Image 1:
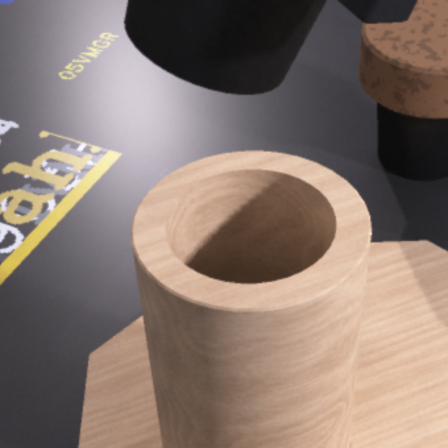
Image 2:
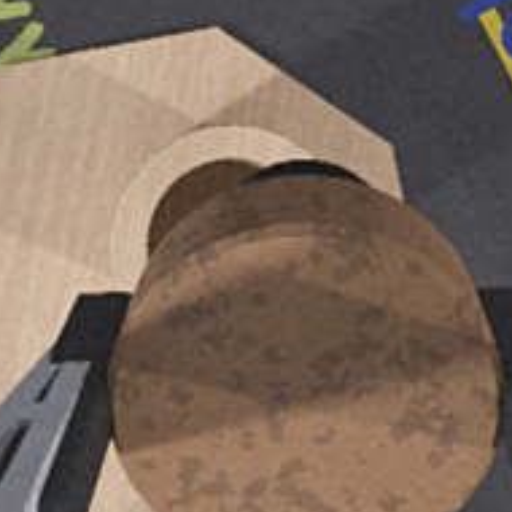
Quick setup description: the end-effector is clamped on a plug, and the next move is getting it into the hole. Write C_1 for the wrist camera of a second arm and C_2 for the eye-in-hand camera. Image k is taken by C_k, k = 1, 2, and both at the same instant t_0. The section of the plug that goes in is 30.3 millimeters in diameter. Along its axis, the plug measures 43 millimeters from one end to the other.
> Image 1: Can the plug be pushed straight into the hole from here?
Not yet. Tilt the plug's back end 21.2° left and 3.3° closer to the camera, pivoting on its leading end. Shift the plug 6.1 mm right and 4.8 mm closer to the camera. Then guide it straight in.
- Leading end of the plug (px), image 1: (206, 45)
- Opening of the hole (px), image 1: (250, 222)
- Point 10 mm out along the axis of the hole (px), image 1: (249, 179)
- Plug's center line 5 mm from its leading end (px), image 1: (216, 16)
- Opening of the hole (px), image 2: (233, 243)
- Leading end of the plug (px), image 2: (303, 243)
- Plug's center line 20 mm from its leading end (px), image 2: (304, 308)
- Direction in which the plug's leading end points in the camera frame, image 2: [0.00, -0.27, 0.96]
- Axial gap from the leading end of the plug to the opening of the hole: 33.2 mm
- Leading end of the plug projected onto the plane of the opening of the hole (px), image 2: (273, 228)
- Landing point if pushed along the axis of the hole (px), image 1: (215, 207)
